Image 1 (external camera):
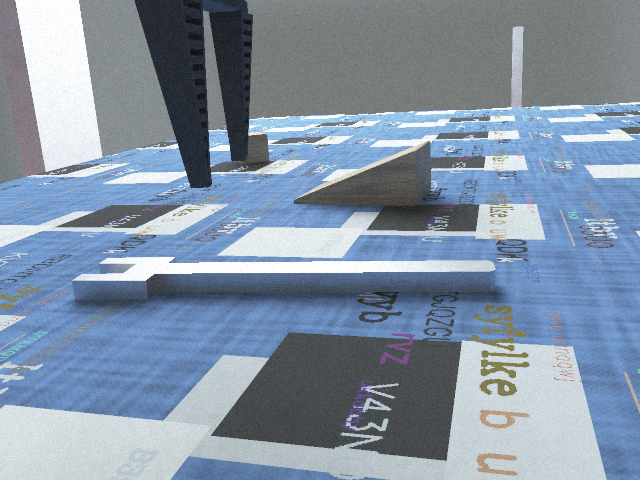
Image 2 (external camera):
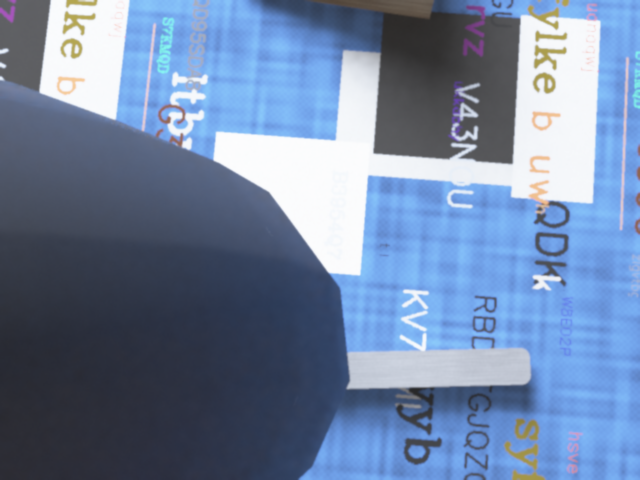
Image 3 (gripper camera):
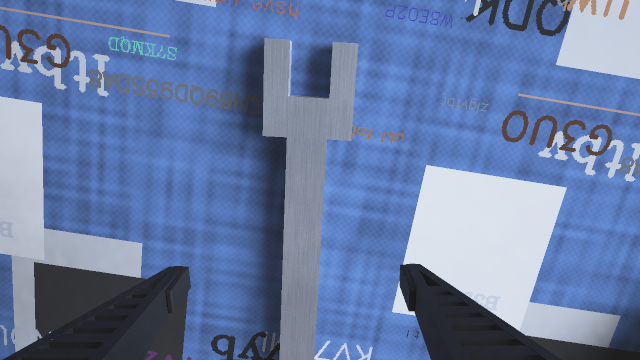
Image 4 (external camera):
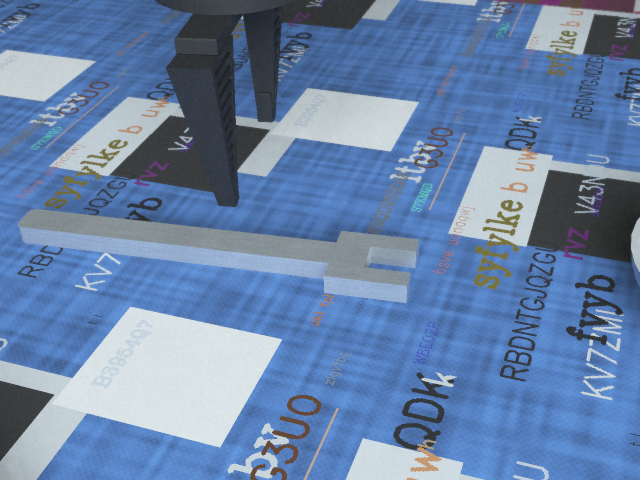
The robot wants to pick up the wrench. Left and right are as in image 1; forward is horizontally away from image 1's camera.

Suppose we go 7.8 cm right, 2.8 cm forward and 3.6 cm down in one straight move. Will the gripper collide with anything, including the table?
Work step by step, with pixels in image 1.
Path of the gripper's tip: (222, 171) to (392, 223)
Height above the table: 5.4 cm to 1.9 cm
Nothing is in the way.
Answer: No.
